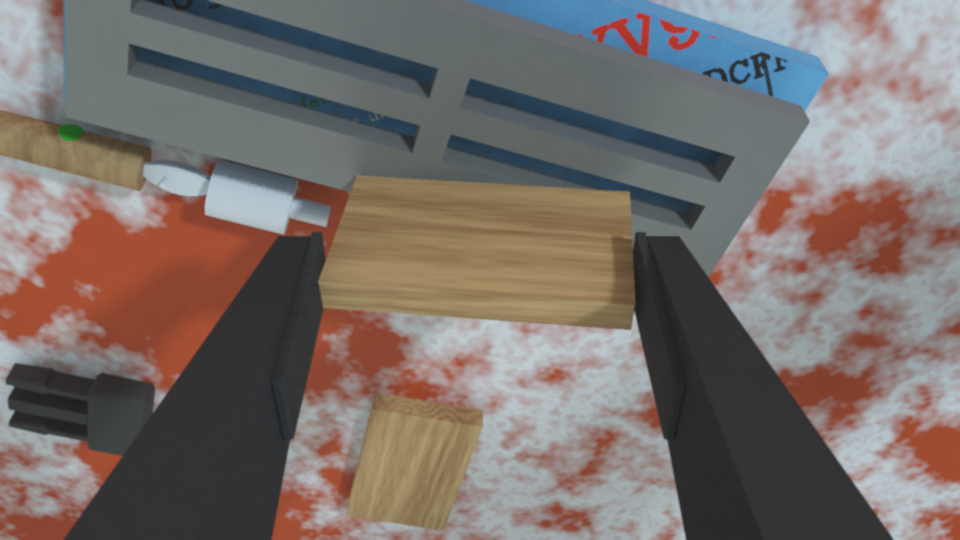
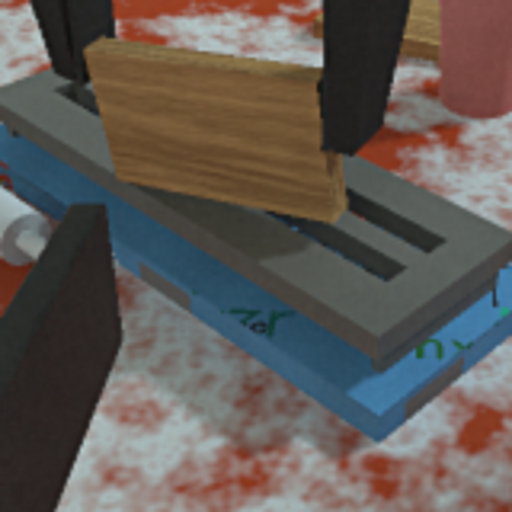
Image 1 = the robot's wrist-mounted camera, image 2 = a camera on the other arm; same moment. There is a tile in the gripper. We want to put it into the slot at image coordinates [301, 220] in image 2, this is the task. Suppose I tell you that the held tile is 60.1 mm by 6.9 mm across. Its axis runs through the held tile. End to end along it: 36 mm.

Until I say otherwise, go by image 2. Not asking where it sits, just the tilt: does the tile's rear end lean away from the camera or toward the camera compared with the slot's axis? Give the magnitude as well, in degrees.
1 degree away

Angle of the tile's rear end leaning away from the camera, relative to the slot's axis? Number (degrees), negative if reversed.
1

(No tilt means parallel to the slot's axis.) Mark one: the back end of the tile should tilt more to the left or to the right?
right

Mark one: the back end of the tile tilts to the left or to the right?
left

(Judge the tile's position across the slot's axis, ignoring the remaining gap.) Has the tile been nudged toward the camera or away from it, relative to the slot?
Away from it

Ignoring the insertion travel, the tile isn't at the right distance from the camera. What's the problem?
It's too far from the camera.

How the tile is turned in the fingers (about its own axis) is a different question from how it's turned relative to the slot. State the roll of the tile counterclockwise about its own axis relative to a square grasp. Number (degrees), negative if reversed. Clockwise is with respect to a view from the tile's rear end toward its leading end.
0

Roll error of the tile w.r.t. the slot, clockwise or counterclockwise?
counterclockwise

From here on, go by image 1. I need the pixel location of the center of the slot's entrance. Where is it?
(575, 184)

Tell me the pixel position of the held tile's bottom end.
(491, 195)

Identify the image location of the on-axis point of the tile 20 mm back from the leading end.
(482, 254)

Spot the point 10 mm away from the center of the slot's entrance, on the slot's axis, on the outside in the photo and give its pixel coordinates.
(579, 210)

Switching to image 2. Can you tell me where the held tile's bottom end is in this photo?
(228, 193)

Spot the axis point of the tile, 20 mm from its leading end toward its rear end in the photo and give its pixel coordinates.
(214, 120)

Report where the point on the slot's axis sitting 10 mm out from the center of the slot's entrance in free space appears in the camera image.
(299, 184)

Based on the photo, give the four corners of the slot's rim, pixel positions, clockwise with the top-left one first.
(205, 178), (228, 167), (408, 267), (386, 282)

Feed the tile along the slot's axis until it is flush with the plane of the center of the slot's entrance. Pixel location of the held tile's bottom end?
(229, 203)

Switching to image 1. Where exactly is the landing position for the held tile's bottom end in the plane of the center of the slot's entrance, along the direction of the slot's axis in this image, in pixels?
(491, 188)
